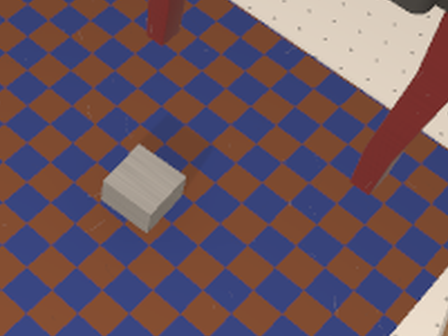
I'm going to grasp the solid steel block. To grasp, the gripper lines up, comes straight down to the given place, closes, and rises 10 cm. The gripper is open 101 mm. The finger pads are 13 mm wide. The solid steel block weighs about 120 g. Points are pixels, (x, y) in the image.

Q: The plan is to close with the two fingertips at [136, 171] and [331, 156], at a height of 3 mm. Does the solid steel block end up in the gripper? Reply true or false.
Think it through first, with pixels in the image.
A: Way in: a finger hits the solid steel block at [120, 163].
Answer: false
